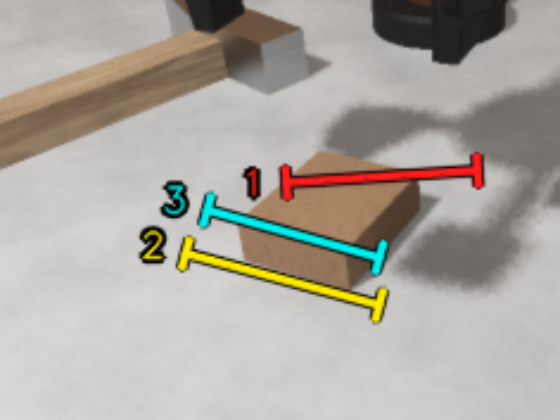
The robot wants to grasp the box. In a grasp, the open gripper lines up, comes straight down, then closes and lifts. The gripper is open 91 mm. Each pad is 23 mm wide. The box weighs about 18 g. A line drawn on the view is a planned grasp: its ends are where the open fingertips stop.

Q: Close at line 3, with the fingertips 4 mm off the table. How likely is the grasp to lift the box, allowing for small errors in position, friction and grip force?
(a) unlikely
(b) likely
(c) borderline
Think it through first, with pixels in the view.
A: Open fingertips: (207, 210) and (379, 257)
Way in: clear.
The fingers overlap it by 16 mm from their tips.
Width at the pads: 52 mm
Once gripped, the pads press on it head-on.
Weight: about 18 g
Center of mass: (333, 215), 12 mm horizontally from the middle of where it's gripped
The pads can hold that.
Answer: b
